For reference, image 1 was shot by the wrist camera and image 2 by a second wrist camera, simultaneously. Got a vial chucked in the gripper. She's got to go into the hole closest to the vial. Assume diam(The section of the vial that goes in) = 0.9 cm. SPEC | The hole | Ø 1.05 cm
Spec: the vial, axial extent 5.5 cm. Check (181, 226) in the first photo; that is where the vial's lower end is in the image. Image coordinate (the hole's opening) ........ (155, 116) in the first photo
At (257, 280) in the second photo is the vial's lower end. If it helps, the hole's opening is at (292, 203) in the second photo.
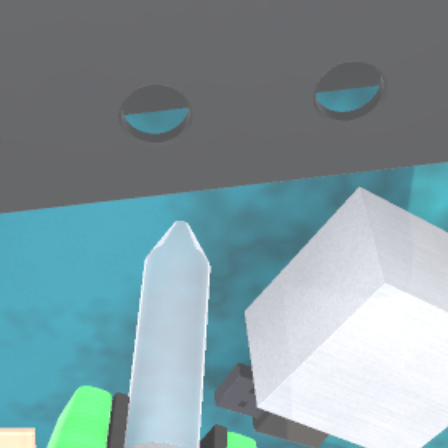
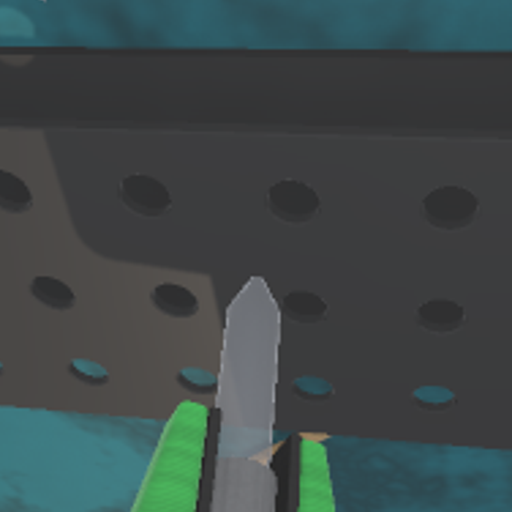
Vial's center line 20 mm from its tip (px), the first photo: (171, 333)
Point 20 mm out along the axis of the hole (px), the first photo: (161, 199)
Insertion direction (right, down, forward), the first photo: [-0.07, -0.76, 0.65]
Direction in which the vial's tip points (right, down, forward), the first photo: [0.05, -0.79, 0.62]
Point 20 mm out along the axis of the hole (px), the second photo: (274, 278)
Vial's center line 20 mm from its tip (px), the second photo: (248, 368)
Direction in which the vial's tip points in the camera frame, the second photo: [0.05, -0.79, 0.62]
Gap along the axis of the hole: 23.2 mm
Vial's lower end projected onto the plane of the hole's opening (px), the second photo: (279, 192)
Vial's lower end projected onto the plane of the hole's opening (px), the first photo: (172, 128)
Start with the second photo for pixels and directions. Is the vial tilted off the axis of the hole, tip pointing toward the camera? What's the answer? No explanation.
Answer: No
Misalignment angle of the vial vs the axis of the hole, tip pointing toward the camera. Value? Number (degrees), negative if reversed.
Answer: -4
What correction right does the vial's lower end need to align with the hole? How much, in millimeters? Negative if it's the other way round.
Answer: 3.0
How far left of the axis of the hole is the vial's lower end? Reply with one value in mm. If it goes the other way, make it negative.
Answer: 3.0
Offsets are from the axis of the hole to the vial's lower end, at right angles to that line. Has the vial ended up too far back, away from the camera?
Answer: No
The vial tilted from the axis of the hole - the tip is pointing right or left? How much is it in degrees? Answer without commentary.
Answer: 6 deg left
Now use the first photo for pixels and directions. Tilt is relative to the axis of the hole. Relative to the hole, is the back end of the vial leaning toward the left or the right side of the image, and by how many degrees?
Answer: Toward the left side, 7 degrees
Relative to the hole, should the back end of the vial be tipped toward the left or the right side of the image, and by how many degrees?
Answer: Toward the right side, 7 degrees
